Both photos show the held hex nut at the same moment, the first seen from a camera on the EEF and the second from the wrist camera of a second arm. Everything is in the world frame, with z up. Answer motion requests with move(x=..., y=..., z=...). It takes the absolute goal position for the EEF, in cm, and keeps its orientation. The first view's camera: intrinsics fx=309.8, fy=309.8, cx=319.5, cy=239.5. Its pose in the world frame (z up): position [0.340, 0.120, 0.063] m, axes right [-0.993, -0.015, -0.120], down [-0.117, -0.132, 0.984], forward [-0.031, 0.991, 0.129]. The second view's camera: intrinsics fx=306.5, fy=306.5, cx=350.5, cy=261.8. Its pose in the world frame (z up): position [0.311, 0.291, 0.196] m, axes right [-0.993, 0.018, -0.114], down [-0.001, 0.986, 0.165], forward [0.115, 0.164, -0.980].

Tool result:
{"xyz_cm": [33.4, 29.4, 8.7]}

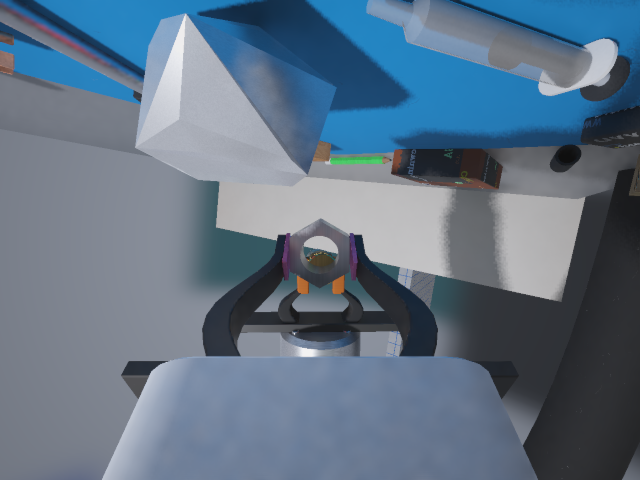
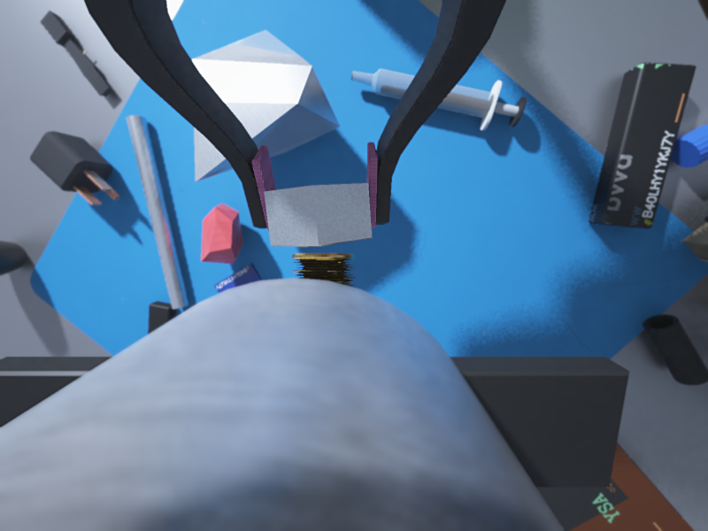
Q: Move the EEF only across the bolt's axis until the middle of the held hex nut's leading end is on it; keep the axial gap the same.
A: move(x=33.1, y=29.2, z=9.9)
